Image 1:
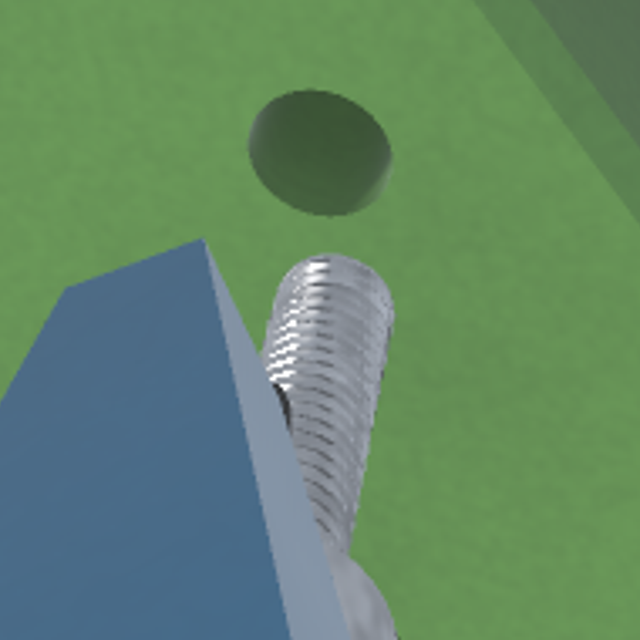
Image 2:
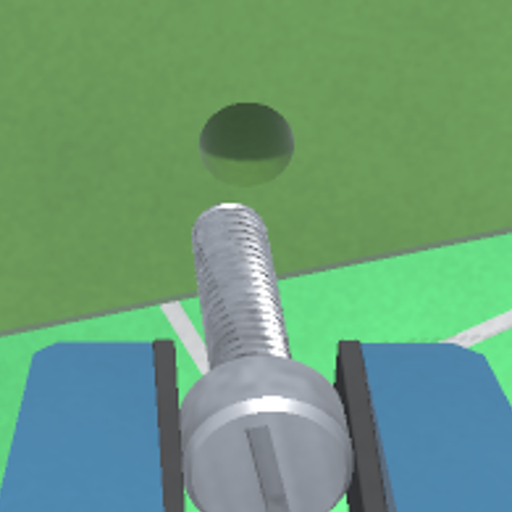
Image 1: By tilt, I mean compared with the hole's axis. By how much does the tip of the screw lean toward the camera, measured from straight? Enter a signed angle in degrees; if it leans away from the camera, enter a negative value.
-3°
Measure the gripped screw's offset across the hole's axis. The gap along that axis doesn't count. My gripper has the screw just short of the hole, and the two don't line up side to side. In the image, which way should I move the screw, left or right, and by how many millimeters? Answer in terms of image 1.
Left, 2.5 mm
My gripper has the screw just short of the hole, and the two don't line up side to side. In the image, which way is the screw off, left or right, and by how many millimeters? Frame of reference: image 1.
Right, 2.5 mm
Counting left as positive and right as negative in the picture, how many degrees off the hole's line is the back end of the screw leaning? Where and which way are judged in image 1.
-2°
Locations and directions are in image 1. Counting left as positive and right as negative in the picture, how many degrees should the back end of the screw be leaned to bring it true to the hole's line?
2°
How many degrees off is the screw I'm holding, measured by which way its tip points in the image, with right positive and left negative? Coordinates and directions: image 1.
-2°
